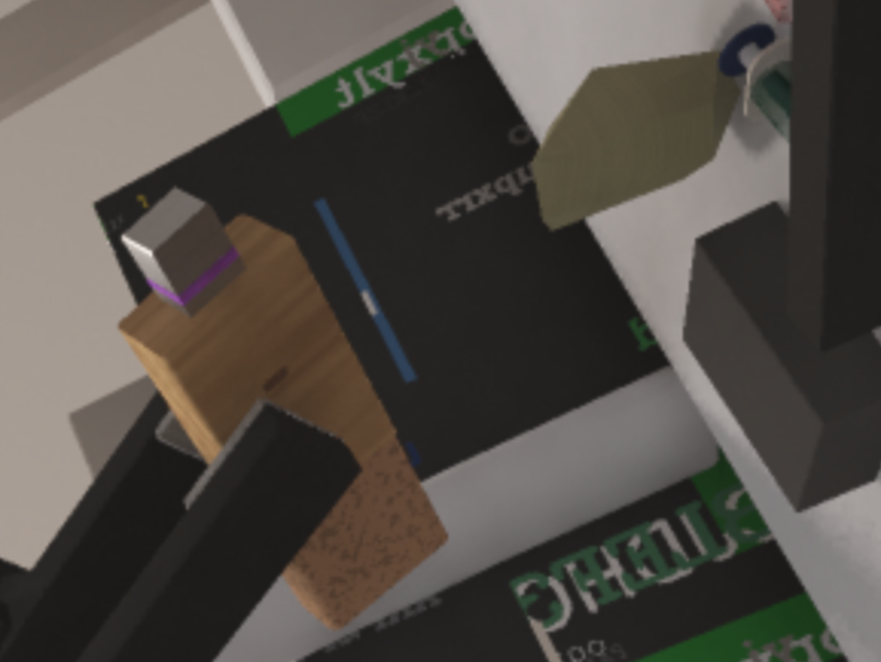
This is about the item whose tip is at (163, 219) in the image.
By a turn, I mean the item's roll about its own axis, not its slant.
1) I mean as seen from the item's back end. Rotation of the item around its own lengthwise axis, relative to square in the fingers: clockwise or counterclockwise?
clockwise
